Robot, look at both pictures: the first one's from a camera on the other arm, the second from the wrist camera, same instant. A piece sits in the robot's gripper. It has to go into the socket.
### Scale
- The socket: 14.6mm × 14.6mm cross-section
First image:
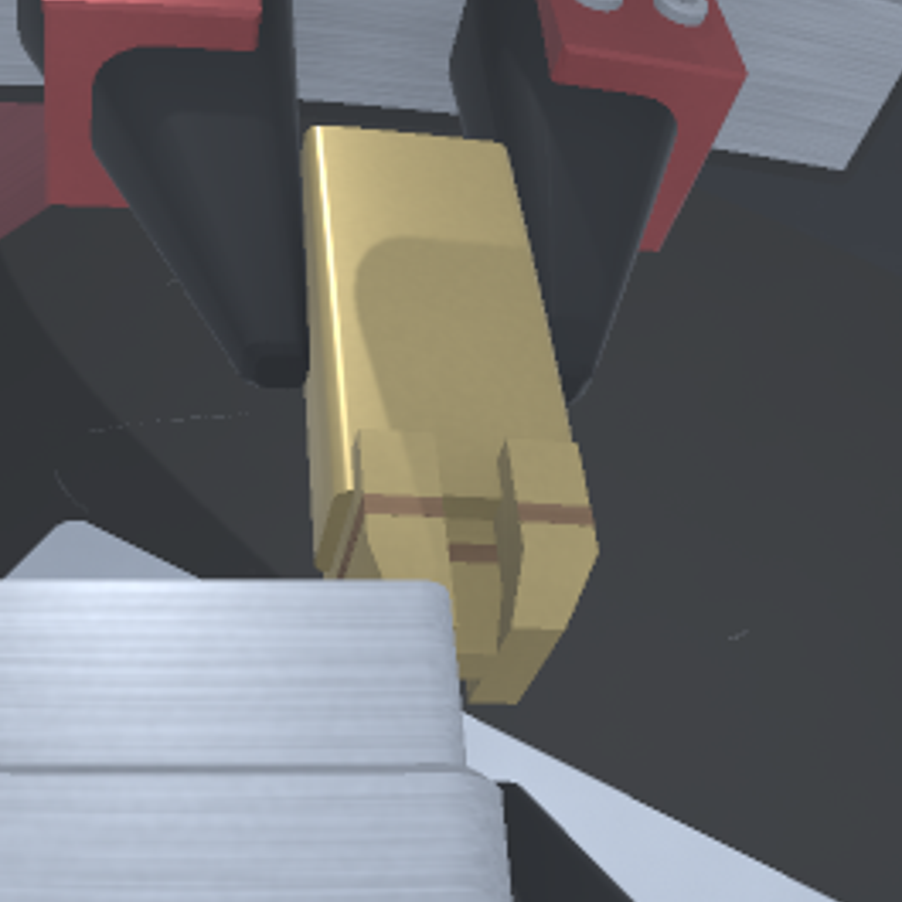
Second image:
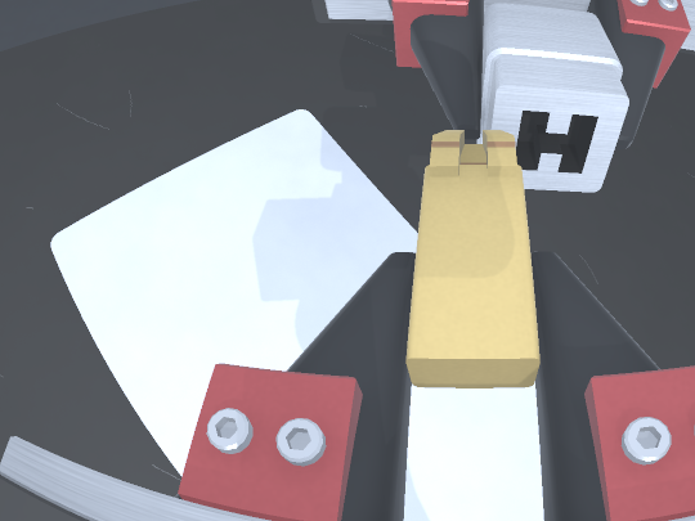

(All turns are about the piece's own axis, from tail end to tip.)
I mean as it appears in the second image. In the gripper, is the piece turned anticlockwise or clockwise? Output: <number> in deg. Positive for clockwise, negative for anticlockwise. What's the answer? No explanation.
0
